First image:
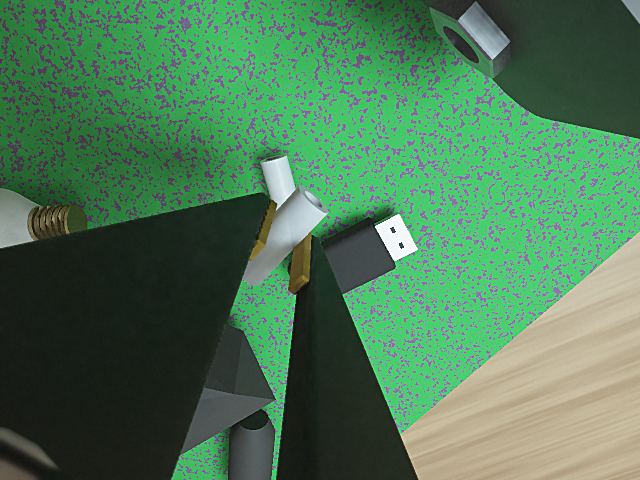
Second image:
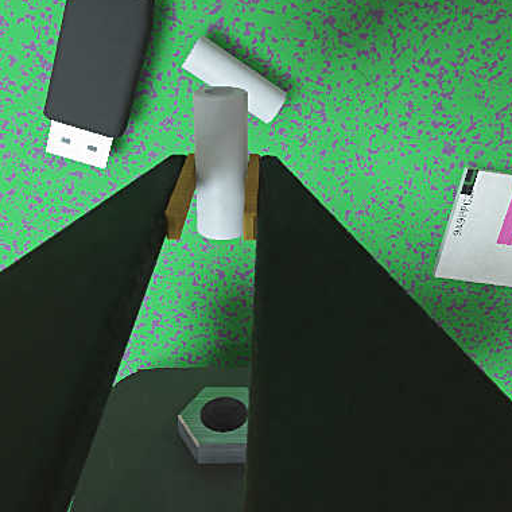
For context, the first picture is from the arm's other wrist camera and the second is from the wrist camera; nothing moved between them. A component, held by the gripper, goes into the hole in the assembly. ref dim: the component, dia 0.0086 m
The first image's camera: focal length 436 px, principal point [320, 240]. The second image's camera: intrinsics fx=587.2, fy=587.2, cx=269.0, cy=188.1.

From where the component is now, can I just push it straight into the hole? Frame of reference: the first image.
Not yet. Move the component 0.9 mm away from the camera. Then guide it straight in.
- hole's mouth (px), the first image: [460, 45]
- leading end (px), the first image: [313, 199]
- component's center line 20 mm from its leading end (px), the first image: [255, 261]
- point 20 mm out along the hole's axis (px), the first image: [385, 124]
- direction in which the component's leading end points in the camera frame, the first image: [0.67, -0.69, -0.28]
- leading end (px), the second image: [222, 228]
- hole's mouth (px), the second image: [224, 413]
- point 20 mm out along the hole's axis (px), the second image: [222, 329]
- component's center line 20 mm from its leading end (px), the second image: [220, 114]
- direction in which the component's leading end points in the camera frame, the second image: [-0.01, 0.93, 0.38]
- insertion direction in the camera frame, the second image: [-0.02, 0.93, 0.38]
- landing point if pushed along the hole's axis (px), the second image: [225, 417]
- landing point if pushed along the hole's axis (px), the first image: [461, 43]
